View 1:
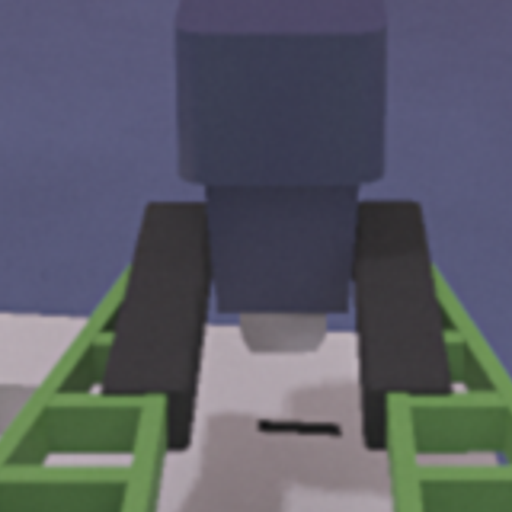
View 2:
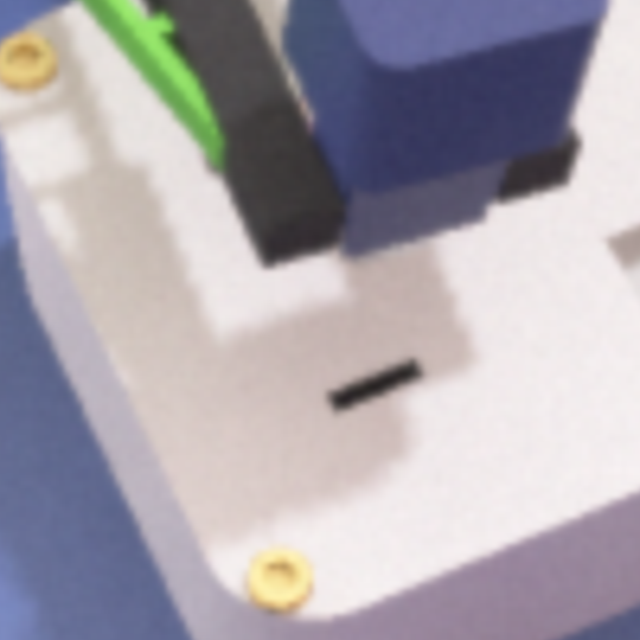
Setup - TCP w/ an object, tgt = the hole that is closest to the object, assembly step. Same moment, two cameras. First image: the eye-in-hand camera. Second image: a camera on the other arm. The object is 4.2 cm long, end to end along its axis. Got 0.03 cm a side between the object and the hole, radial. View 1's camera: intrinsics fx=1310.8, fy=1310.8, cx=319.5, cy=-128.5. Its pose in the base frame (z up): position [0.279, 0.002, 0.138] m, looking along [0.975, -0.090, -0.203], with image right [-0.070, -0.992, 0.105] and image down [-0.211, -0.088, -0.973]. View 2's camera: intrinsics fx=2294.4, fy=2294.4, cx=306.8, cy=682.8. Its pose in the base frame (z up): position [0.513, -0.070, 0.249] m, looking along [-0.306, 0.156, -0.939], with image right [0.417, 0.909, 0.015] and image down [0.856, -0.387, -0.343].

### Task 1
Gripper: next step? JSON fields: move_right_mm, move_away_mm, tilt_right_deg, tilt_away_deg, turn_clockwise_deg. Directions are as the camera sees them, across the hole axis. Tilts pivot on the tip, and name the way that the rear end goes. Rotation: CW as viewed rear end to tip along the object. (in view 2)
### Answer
{"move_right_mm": -0.1, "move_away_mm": -7.2, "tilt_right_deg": -4, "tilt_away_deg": -4, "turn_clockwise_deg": -3}
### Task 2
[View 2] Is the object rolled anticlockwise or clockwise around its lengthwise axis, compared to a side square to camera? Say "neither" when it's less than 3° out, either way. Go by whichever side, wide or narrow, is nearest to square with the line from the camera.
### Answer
anticlockwise
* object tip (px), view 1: [283, 348]
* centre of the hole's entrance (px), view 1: [299, 427]
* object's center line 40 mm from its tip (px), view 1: [282, 16]
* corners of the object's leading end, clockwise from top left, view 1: [251, 345], [316, 344], [316, 352], [250, 352]
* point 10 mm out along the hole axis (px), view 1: [308, 353]
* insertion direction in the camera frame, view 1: [-0.10, 0.97, 0.20]
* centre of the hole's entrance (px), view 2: [375, 385]
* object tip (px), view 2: [388, 251]
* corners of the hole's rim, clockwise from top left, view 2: [324, 393], [414, 357], [425, 377], [335, 414]
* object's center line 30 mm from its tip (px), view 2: [433, 47]
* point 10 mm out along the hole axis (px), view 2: [379, 338]
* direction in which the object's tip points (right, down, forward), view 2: [-0.10, 0.41, 0.91]
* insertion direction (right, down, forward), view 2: [-0.02, 0.34, 0.94]
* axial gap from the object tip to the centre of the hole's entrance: 1.43 cm
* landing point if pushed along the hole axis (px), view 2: [381, 323]
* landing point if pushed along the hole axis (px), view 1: [271, 459]
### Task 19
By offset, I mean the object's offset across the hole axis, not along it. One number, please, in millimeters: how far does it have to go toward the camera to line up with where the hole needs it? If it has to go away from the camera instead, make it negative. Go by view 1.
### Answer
-6.6 mm
